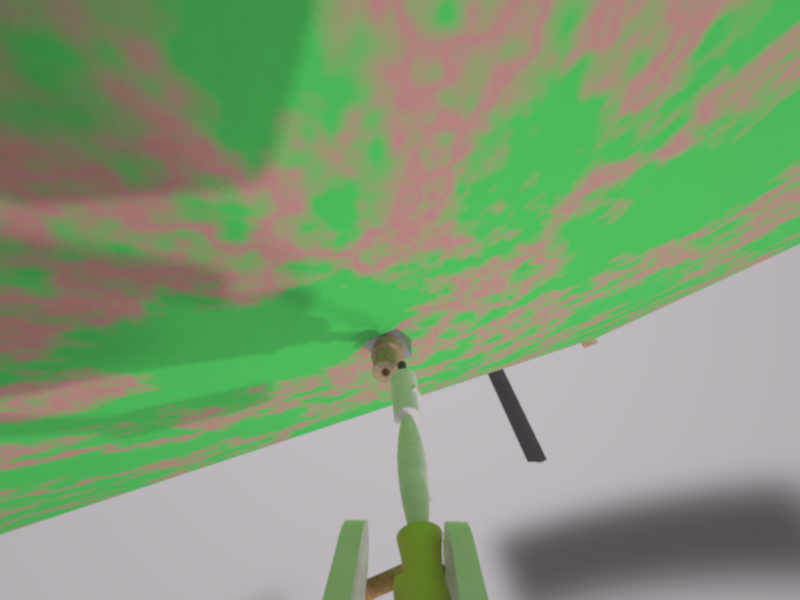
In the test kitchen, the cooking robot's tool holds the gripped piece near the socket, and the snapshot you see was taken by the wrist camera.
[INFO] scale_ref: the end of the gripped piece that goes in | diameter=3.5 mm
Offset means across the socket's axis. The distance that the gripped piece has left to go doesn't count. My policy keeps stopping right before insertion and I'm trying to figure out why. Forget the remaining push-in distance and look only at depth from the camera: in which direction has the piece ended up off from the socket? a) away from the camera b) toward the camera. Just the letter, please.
b

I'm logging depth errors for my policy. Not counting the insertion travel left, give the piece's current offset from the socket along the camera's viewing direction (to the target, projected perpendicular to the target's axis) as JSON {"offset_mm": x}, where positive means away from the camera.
{"offset_mm": -5}

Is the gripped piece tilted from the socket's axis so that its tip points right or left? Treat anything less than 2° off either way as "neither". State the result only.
left

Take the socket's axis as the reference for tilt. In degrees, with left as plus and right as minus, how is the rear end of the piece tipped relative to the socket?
-4.4°

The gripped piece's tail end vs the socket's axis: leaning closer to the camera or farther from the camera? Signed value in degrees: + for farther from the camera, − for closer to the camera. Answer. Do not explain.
-1.4

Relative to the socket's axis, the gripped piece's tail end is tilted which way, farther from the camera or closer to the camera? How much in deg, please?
closer, 1.4°

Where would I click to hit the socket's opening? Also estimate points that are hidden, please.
[385, 372]

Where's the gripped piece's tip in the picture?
[401, 364]

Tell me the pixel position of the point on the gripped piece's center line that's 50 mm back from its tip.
[413, 479]

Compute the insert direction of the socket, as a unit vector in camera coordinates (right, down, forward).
[0.01, -0.33, 0.94]

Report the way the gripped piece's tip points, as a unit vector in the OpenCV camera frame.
[-0.07, -0.31, 0.95]

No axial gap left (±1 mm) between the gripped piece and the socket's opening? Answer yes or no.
yes

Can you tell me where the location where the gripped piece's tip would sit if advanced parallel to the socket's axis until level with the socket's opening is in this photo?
[401, 363]

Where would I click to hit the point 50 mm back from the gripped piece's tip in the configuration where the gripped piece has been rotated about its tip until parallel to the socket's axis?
[397, 482]
